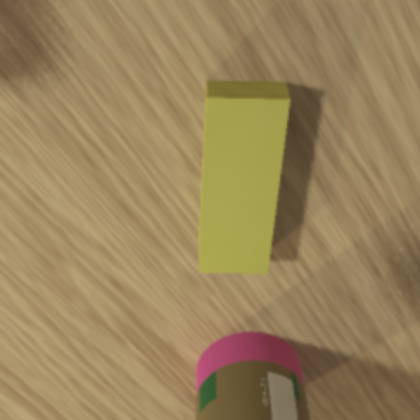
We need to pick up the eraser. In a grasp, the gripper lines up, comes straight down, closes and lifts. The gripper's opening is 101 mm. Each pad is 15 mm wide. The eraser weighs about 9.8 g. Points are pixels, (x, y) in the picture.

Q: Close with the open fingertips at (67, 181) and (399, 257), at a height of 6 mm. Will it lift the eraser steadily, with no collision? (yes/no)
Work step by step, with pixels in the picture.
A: Way in: clear.
The fingers overlap it by 5 mm from their tips.
Width at the pads: 24 mm
Once gripped, the pads press on it head-on.
Weight: about 9.8 g
Center of mass: (239, 184), 11 mm horizontally from the middle of where it's gripped
The pads can hold that.
Answer: yes
